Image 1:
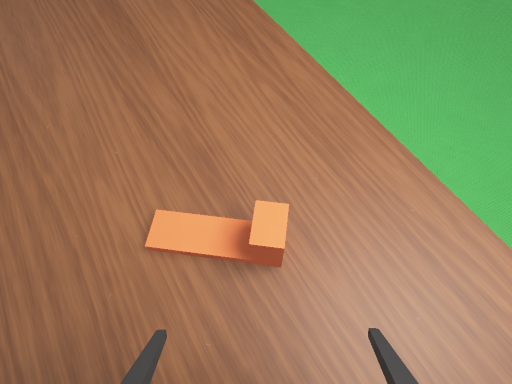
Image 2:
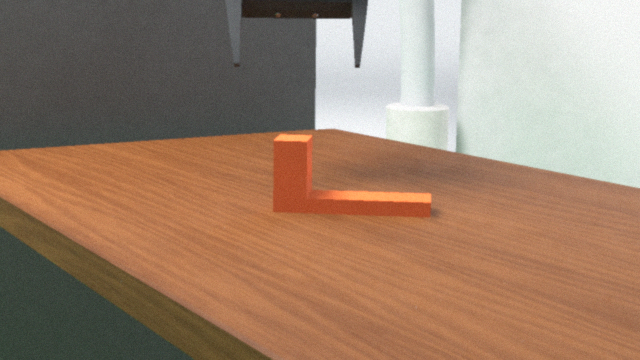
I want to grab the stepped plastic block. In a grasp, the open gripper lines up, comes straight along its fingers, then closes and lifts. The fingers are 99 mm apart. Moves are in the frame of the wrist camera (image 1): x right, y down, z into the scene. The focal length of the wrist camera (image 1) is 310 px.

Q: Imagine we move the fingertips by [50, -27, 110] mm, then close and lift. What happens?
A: A finger hits the stepped plastic block on the way in.

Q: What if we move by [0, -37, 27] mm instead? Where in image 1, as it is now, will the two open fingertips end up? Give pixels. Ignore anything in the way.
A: [180, 248] and [350, 246]

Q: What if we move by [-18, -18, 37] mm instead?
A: [153, 277] and [316, 275]
